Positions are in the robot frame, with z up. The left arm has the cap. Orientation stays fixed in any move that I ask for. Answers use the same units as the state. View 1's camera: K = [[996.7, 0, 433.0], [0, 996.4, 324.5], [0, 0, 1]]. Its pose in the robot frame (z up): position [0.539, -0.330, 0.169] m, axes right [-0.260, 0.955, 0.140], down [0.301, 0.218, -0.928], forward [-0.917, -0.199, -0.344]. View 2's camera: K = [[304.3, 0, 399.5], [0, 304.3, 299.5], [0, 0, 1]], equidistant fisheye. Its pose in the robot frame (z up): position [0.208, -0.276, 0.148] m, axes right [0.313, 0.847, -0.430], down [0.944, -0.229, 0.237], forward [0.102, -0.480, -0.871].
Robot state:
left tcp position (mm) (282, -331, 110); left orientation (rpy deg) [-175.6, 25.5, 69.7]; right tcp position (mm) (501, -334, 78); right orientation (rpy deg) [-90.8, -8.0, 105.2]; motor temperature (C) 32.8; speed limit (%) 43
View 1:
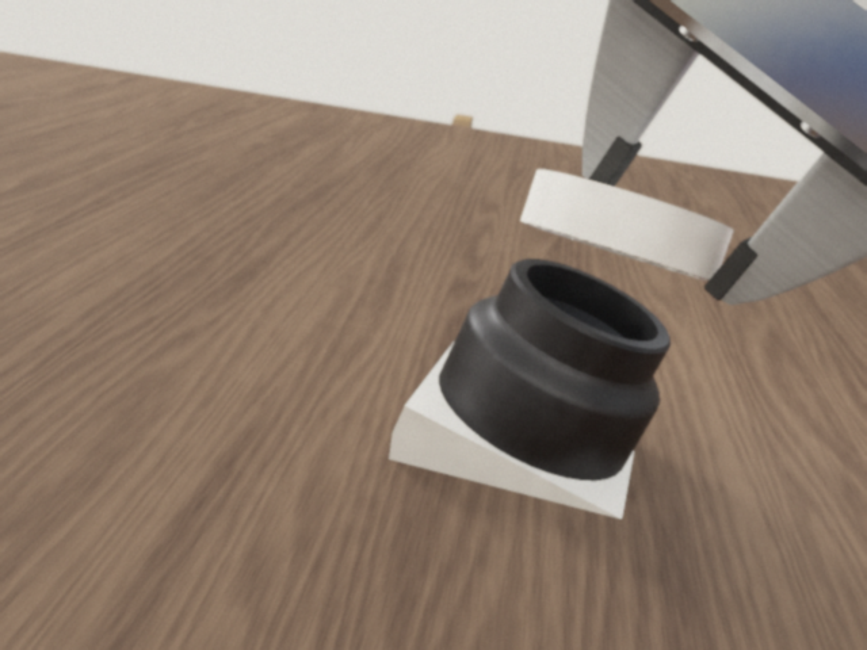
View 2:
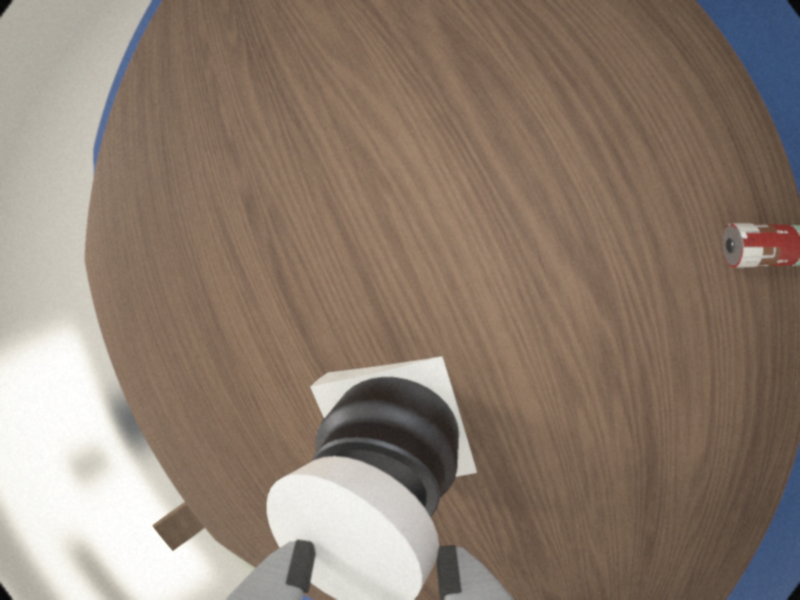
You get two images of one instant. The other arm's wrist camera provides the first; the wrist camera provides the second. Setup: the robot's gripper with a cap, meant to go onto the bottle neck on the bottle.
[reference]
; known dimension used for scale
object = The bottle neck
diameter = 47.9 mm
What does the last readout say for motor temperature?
32.8 C
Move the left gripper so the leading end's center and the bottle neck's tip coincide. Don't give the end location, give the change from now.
(-2, -4, -15)
